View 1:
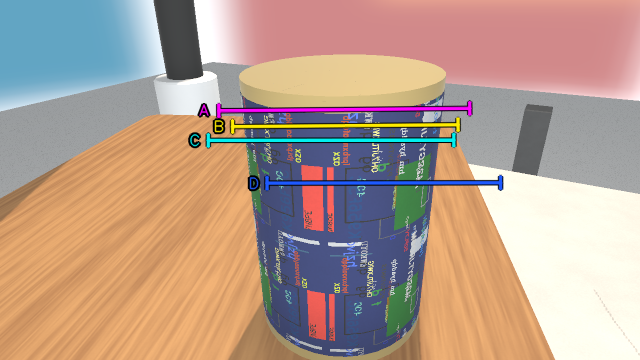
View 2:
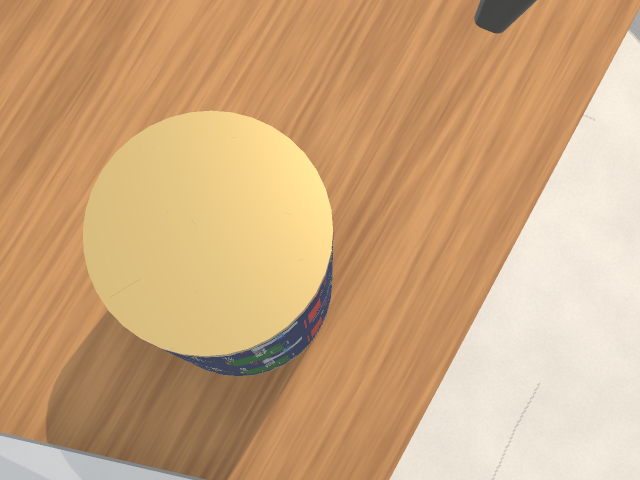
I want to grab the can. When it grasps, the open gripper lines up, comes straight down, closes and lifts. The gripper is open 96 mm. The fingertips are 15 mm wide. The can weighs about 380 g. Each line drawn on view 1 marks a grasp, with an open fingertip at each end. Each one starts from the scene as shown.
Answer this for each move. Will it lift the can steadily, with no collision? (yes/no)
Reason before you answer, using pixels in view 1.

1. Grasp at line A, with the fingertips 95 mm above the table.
Open fingertips: (218, 110) and (469, 108)
Way in: clear.
The fingers overlap it by 15 mm from their tips.
Width at the pads: 73 mm
Once gripped, the pads press on it head-on.
Weight: about 380 g
Center of mass: (341, 201), 1 mm horizontally from the middle of where it's gripped
The pads can hold that.
Answer: yes

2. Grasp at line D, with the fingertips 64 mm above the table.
Open fingertips: (267, 183) and (500, 182)
Way in: a finger hits the can at (254, 76).
Answer: no
